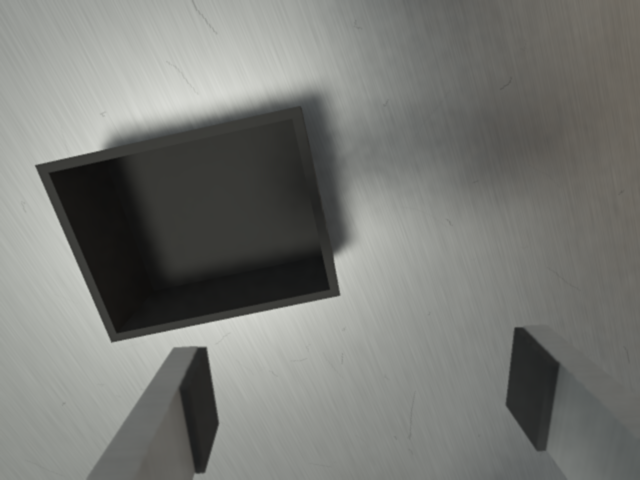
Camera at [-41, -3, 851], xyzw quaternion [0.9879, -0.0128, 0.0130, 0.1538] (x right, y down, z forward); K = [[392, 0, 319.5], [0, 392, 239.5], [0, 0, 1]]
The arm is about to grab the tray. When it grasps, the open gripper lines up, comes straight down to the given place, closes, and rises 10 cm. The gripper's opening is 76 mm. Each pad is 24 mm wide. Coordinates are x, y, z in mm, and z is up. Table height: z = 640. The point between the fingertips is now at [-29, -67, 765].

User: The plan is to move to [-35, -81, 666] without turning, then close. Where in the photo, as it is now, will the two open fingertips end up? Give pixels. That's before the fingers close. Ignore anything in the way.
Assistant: [249, 280] and [398, 271]

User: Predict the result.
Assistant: A finger hits the tray on the way in.
